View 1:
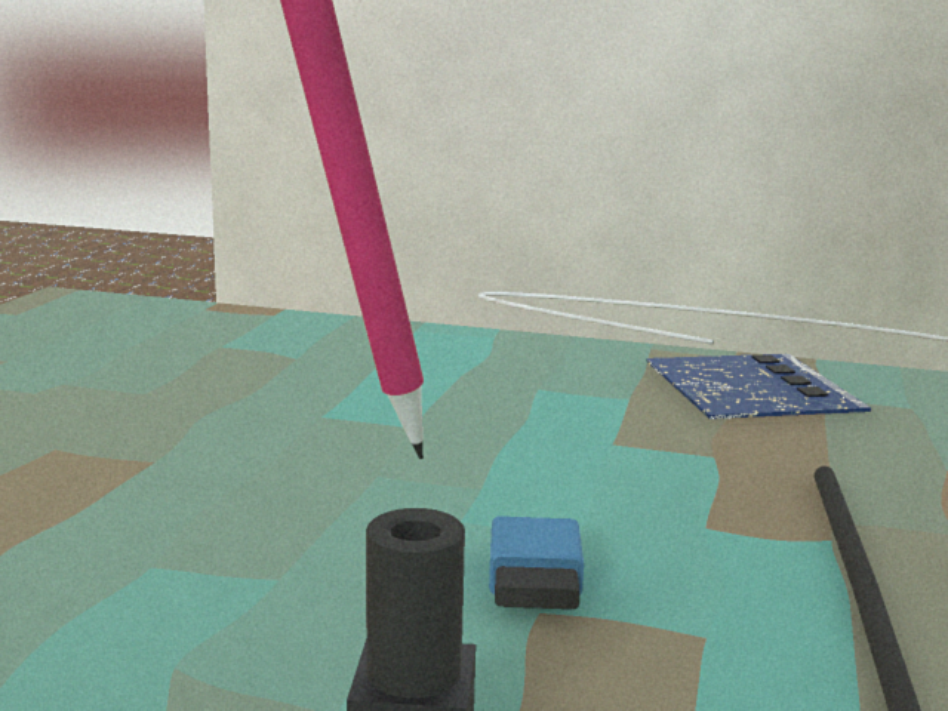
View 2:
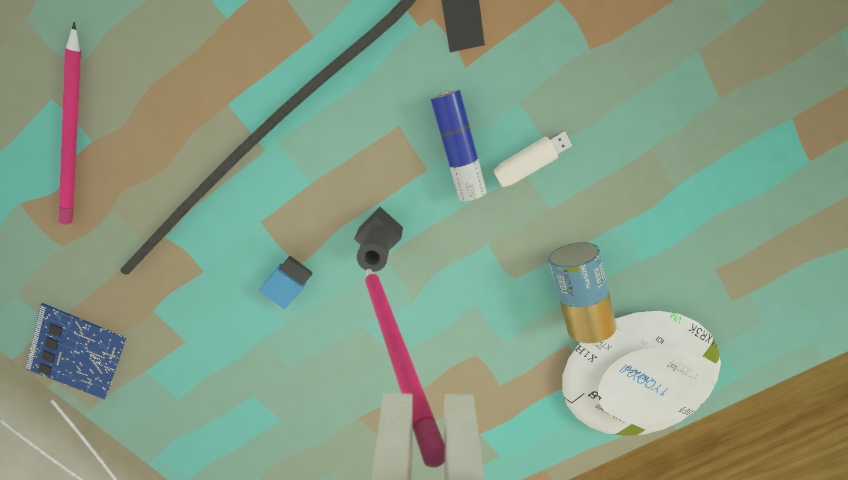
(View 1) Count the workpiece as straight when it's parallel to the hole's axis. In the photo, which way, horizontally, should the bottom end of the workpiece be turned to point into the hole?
Left
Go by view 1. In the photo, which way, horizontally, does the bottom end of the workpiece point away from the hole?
Right
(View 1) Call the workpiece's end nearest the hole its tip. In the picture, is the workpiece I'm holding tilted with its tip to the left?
No
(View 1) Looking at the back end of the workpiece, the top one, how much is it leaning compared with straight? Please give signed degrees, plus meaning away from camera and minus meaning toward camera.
-10°
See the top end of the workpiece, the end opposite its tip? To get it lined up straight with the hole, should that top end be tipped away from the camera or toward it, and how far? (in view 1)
Away from the camera, 10 degrees.
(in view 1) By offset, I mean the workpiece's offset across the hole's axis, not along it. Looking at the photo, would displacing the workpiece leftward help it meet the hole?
Yes
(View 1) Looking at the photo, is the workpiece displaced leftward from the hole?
No
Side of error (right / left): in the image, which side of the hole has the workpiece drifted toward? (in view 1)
Right
